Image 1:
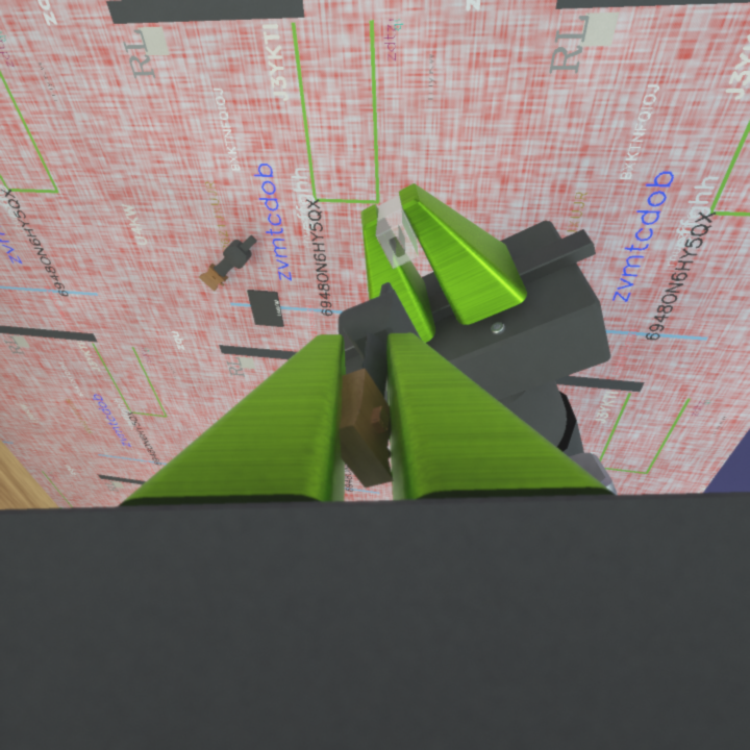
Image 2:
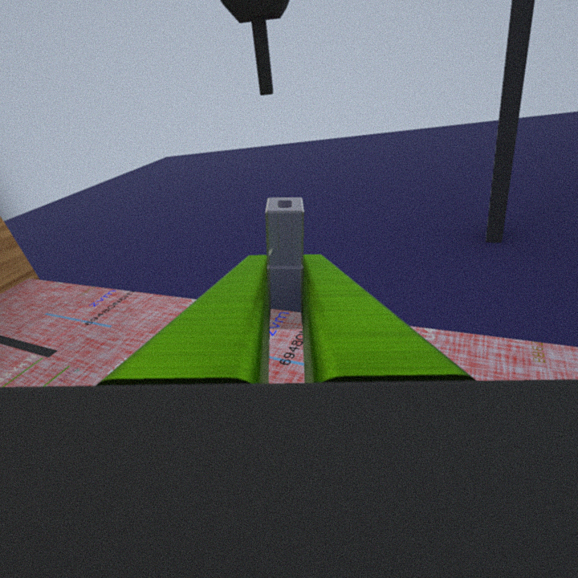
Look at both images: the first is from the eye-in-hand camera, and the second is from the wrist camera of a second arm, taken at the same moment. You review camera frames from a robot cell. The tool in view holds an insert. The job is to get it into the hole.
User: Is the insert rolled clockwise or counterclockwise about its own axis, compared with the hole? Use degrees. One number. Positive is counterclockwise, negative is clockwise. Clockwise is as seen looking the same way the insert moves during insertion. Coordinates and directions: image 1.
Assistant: 0
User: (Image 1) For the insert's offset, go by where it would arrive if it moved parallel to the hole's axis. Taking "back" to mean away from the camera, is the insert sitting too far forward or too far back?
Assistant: too far back
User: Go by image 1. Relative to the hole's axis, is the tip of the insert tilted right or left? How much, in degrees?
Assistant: right, 4 deg
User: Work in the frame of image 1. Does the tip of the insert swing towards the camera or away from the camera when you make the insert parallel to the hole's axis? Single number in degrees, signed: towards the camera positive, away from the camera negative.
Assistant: -4
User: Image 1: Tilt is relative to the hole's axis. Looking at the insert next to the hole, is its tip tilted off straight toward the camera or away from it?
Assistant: Its tip is tilted off toward the camera.
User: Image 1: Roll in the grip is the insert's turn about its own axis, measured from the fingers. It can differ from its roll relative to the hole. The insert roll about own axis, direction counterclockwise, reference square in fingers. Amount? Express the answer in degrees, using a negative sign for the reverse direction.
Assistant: 28
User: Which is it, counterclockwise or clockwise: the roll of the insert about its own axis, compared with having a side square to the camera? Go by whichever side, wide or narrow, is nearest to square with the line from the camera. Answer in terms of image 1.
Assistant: counterclockwise
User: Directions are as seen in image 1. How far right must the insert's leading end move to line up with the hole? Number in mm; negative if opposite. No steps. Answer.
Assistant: 1.8
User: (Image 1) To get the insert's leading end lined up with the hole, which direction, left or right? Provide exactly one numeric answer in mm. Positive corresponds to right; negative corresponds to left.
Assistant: 1.8
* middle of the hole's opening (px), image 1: (397, 247)
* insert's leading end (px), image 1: (389, 291)
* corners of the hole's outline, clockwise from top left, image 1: (387, 240), (397, 235), (406, 253), (396, 258)
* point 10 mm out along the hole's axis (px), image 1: (397, 259)
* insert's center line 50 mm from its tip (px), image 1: (365, 423)
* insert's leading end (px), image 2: (267, 94)
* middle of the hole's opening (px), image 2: (284, 203)
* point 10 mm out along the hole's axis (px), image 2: (284, 159)
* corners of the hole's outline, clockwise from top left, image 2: (278, 200), (291, 200), (291, 207), (277, 207)
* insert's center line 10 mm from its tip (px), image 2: (260, 33)
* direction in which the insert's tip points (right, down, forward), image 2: [0.10, 0.85, 0.51]
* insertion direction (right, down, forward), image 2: [0.00, 0.87, 0.49]
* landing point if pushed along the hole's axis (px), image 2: (270, 206)
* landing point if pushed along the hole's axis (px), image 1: (390, 258)
